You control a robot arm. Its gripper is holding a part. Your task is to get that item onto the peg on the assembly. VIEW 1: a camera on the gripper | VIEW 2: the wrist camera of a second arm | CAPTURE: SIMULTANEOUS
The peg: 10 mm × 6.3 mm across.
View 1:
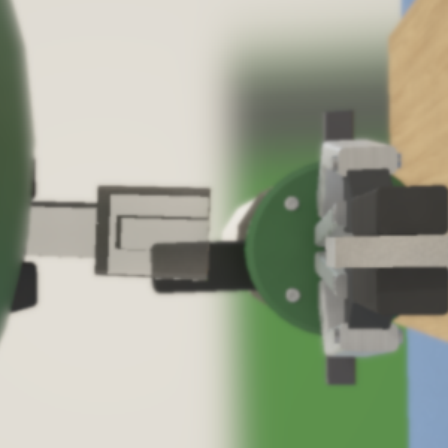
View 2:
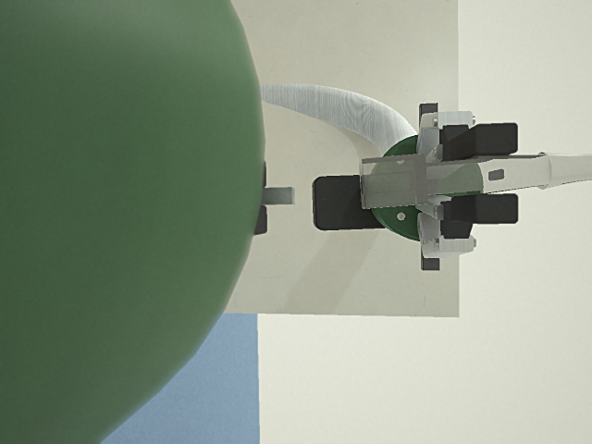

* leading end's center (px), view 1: [208, 235]
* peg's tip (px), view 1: [330, 252]
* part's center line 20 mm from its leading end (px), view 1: [112, 232]
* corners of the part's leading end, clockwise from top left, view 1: [211, 186], [207, 280], [205, 277], [209, 197]
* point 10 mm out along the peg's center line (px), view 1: [281, 253]
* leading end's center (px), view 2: [361, 185]
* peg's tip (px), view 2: [293, 196]
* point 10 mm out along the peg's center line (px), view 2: [320, 195]
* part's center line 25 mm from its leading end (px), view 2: [428, 179]
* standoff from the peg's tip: 2.56 cm
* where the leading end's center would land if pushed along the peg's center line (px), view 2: [294, 186]
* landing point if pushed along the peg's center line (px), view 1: [336, 232]
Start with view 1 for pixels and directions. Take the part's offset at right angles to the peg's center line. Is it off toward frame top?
Yes
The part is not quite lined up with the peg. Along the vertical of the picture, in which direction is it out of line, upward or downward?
Upward
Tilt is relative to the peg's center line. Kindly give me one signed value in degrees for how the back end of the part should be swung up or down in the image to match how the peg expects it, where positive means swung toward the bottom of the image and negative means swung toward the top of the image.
+3°
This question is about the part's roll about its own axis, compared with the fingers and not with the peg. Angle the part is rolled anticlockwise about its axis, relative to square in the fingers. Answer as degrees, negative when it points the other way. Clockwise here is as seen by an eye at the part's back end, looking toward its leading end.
0
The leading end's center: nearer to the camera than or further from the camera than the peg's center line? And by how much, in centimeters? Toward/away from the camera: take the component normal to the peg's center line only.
nearer, 0.64 cm
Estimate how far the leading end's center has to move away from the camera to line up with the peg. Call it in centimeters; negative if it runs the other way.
0.64
